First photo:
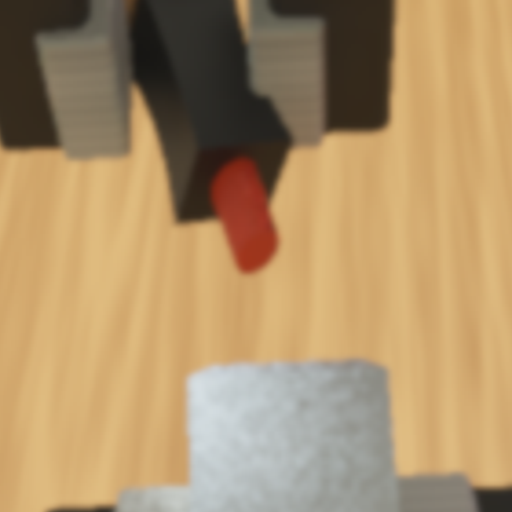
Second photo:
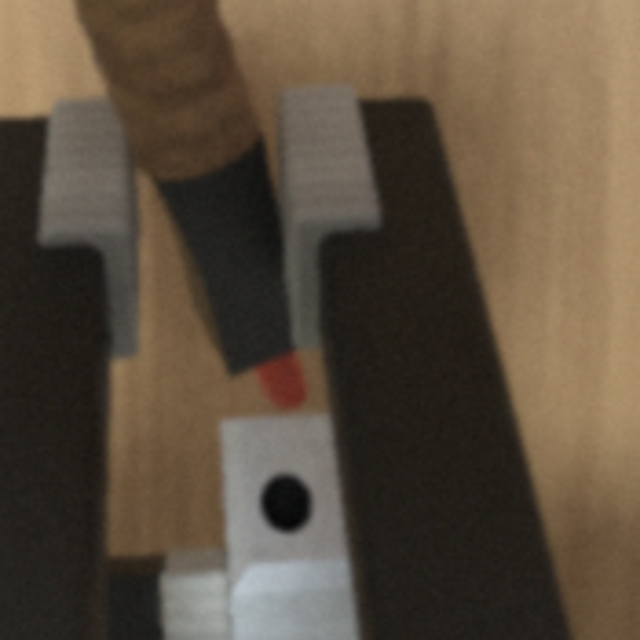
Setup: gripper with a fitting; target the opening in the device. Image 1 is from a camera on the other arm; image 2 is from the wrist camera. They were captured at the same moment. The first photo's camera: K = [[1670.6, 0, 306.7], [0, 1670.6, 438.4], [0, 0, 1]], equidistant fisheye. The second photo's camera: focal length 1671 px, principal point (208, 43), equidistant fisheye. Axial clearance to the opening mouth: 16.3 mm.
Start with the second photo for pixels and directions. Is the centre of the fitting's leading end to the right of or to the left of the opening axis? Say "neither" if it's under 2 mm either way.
neither

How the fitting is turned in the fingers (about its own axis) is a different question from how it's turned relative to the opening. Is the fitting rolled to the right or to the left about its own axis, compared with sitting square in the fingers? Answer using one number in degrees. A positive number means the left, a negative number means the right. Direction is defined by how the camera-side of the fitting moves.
-15

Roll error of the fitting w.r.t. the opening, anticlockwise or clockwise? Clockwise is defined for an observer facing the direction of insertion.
anticlockwise

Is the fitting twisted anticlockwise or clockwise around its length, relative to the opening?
anticlockwise

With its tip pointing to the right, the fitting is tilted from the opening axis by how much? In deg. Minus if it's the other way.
15

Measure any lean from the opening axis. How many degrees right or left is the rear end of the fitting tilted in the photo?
15° left.
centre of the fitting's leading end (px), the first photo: (257, 252)
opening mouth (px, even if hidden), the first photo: (263, 404)
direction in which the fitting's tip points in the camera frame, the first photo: [0.30, 0.86, -0.41]
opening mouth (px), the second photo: (286, 503)
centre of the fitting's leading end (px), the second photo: (284, 386)
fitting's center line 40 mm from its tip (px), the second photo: (158, 41)
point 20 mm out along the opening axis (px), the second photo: (283, 356)
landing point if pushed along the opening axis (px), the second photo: (286, 503)
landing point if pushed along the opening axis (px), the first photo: (263, 403)

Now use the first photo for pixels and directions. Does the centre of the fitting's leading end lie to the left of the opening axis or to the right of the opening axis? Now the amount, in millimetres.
0 mm

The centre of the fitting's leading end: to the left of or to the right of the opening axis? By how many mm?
0 mm
